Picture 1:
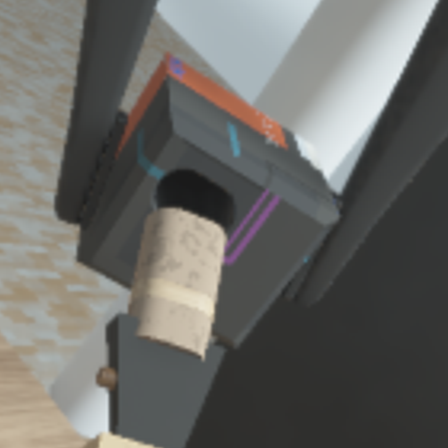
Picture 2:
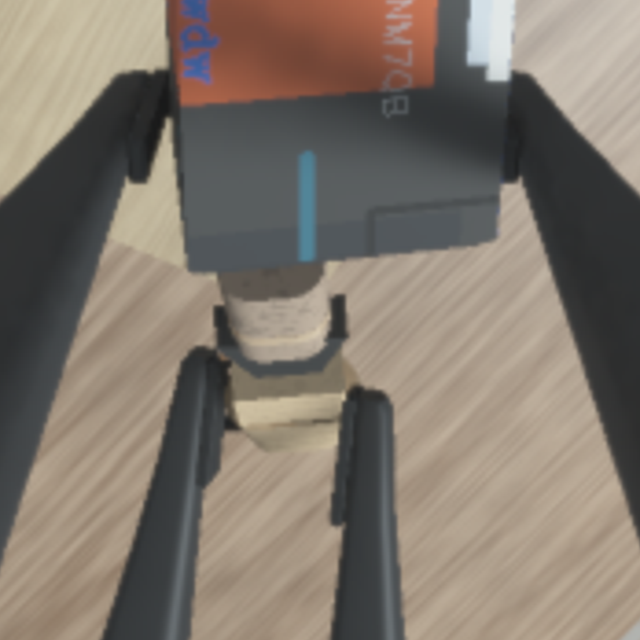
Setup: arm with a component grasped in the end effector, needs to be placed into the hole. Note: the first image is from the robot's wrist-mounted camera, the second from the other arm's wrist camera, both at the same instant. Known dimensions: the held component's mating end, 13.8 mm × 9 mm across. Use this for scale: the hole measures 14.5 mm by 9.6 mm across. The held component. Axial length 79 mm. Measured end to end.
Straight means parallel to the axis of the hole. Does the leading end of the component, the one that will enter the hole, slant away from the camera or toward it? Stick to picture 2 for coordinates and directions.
toward
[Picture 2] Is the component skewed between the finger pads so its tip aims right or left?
right
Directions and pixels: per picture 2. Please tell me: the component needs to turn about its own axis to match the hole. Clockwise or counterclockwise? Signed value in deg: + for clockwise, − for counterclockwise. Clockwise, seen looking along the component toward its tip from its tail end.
6.5
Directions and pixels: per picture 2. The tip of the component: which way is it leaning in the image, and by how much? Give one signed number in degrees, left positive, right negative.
3.2°
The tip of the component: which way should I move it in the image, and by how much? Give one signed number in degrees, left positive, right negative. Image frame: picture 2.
-3.2°
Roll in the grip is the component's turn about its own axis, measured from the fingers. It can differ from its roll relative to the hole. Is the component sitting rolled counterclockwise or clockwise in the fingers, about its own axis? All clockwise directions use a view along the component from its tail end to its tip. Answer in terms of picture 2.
clockwise
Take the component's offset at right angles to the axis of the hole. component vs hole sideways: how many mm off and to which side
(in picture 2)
1.1 mm, left
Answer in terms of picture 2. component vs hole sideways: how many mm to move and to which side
1.1 mm, right
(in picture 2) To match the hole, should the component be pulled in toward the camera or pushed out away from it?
Pulled in
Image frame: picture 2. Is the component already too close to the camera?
No
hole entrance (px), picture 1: [194, 204]
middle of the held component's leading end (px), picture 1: [186, 228]
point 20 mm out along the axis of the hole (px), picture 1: [199, 258]
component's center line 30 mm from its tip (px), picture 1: [155, 392]
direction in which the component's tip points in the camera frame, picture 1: [0.18, -0.93, 0.34]
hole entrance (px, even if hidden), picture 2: [280, 222]
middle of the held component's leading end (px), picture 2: [271, 266]
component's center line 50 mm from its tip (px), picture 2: [290, 382]
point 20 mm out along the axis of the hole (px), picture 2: [280, 358]
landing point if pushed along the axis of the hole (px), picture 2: [271, 216]
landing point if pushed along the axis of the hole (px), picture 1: [184, 210]
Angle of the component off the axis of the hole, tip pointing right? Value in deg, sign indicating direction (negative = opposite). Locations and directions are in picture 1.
13.1
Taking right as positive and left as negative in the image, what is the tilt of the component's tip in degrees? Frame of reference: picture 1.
13.1°
